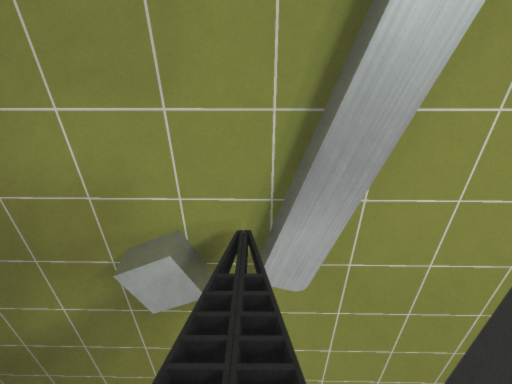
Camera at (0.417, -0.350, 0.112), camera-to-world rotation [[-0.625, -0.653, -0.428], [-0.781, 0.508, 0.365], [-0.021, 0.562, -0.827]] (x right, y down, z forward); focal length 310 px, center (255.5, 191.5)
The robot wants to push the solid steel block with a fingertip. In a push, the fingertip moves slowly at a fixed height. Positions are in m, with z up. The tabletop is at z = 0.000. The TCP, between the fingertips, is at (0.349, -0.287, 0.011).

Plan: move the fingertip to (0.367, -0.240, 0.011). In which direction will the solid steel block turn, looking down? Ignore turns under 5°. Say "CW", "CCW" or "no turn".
CCW

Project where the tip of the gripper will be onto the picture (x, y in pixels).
(143, 259)

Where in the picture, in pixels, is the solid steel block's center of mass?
(165, 272)
